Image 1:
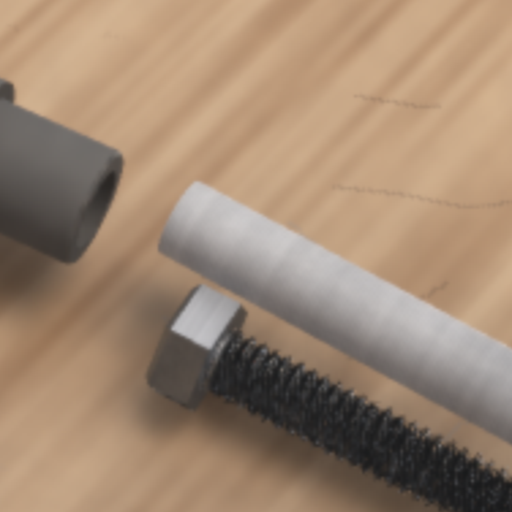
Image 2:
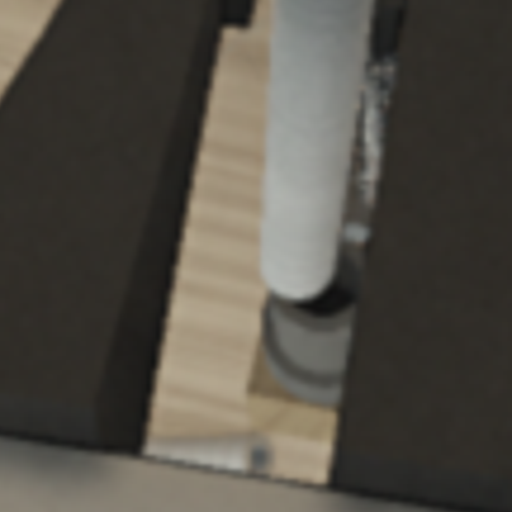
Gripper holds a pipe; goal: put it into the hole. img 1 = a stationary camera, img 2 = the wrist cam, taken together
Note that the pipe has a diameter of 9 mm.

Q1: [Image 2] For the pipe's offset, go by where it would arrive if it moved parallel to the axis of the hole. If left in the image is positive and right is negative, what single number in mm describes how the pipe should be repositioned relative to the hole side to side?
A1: -3.0 mm

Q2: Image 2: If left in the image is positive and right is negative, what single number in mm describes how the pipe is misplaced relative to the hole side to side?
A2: +3.0 mm

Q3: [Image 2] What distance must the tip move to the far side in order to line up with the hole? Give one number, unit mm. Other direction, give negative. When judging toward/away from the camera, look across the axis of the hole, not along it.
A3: 0.3

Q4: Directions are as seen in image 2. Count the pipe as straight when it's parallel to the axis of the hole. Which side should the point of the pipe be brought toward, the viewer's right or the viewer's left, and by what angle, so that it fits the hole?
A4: The viewer's right, 5°

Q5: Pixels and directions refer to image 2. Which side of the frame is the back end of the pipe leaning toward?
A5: Right

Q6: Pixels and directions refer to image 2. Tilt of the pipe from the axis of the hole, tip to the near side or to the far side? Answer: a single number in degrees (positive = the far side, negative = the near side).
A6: 1
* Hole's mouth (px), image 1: (96, 209)
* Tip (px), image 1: (179, 217)
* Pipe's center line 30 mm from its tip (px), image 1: (423, 349)
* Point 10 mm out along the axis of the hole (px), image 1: (178, 246)
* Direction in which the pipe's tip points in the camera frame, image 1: [-0.82, -0.47, 0.31]
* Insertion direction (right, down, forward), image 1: [-0.87, -0.41, 0.27]
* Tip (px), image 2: (297, 262)
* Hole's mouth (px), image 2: (324, 281)
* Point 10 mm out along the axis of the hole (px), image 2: (321, 252)
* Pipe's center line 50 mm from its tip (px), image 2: (316, 78)
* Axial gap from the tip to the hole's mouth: 8.5 mm
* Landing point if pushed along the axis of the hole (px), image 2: (300, 287)
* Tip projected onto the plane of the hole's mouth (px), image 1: (109, 185)

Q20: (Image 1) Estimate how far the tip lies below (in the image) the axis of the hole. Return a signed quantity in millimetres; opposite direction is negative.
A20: -3.0
